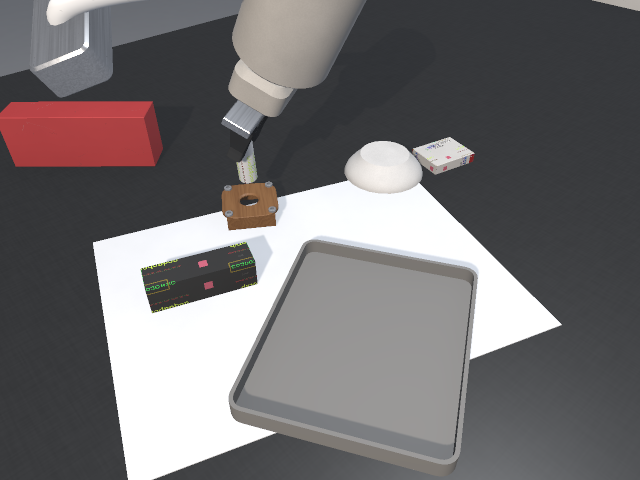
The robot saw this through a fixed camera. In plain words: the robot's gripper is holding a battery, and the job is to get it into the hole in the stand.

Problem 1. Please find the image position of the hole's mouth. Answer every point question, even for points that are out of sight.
(248, 199)
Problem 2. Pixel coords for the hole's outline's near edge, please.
(249, 204)
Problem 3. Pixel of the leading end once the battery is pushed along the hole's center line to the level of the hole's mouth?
(250, 200)
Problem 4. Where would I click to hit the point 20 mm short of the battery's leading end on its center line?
(245, 157)
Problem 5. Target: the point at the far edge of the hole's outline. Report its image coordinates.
(248, 193)
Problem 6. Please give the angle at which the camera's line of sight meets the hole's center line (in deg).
55°
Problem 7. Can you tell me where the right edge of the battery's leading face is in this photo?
(257, 176)
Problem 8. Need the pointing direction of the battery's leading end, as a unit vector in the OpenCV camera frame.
[0.02, 0.67, 0.74]
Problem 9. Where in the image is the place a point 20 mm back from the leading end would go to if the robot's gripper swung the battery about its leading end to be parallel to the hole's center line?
(245, 155)
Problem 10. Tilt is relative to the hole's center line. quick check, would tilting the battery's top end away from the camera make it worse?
no
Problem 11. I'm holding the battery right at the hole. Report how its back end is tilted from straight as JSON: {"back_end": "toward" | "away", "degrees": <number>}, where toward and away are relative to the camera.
{"back_end": "toward", "degrees": 7}
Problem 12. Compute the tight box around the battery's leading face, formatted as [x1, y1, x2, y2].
[239, 171, 257, 183]
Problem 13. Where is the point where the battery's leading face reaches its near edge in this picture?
(249, 183)
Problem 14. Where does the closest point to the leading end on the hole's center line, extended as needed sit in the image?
(246, 176)
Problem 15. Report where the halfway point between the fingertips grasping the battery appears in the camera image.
(243, 145)
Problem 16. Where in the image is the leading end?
(248, 177)
